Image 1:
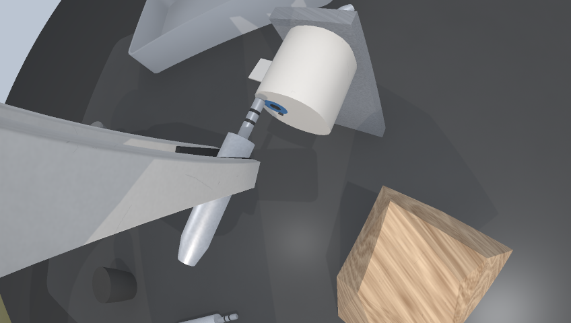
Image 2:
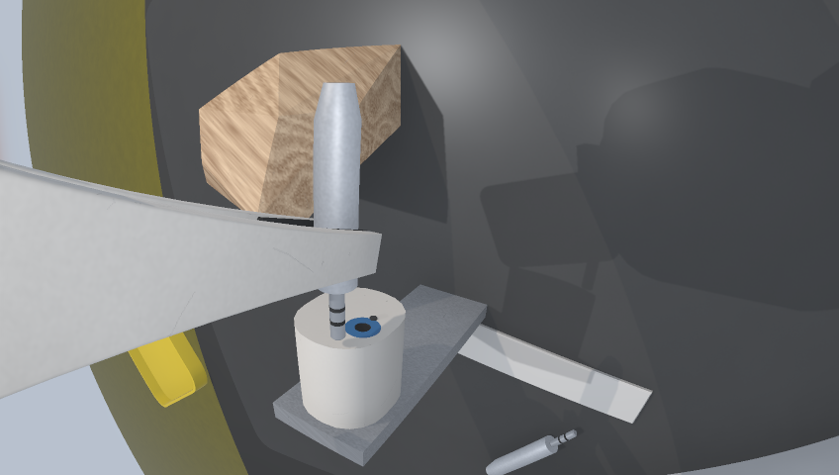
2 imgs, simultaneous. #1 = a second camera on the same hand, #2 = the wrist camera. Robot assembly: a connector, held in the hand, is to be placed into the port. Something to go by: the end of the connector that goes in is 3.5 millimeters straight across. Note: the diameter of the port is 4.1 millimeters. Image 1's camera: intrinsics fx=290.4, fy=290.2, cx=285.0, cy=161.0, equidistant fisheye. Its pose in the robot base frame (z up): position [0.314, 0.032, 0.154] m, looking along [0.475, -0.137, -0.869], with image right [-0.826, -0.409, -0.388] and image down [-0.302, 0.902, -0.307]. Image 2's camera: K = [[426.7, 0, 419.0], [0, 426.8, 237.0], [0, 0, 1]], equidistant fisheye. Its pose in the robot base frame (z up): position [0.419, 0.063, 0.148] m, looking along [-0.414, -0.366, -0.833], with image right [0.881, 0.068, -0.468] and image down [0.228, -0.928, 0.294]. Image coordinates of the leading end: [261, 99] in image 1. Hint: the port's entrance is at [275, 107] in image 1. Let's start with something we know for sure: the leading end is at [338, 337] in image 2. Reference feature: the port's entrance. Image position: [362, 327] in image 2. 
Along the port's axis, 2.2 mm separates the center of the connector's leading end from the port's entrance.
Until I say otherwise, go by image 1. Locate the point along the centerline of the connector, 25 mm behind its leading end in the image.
[226, 171]
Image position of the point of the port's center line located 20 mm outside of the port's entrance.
[250, 159]
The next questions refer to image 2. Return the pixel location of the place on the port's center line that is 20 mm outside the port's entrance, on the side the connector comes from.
[363, 253]
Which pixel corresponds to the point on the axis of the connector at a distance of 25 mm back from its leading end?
[336, 236]
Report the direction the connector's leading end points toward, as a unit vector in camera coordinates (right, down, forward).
[-0.07, 0.93, 0.37]
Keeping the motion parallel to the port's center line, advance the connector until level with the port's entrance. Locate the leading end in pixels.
[338, 345]
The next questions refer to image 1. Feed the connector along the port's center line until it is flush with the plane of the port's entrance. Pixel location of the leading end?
[263, 93]
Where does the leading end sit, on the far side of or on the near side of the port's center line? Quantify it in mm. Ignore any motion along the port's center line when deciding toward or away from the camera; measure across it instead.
near side, 7.8 mm
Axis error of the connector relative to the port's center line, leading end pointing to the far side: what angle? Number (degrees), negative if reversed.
0
